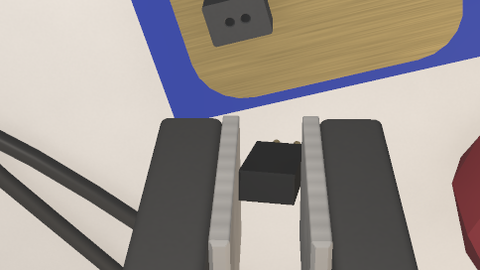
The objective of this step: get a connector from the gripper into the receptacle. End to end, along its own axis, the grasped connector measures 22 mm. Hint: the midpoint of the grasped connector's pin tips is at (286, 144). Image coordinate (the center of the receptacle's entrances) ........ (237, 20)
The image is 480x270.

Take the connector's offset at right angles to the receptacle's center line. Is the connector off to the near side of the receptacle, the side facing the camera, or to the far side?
far
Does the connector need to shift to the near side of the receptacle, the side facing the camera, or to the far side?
near
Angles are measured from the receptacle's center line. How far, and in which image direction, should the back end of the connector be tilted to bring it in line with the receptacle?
9.3° to the right
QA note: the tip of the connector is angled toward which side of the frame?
Right
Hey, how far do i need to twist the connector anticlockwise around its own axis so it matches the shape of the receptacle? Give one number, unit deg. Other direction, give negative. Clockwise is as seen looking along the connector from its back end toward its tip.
15.0
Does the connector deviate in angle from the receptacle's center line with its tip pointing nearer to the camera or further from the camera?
further
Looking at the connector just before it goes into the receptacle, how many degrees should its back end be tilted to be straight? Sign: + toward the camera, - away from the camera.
-16.1°
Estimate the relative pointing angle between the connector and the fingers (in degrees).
18.6 deg
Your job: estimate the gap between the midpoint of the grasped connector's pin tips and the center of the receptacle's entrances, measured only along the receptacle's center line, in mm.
38.5 mm
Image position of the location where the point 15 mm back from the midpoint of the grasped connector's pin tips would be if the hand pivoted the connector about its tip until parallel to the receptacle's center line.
(288, 198)
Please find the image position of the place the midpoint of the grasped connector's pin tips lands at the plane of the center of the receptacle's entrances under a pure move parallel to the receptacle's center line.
(283, 46)
